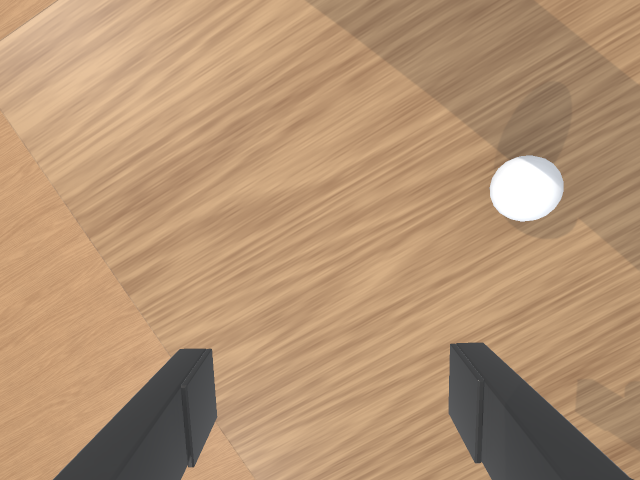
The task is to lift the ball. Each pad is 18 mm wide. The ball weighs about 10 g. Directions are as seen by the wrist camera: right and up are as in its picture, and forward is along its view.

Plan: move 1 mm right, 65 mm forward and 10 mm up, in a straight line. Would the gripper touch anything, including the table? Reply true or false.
false

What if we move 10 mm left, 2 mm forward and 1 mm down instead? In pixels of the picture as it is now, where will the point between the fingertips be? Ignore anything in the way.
(292, 382)

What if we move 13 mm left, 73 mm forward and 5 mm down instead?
(296, 330)
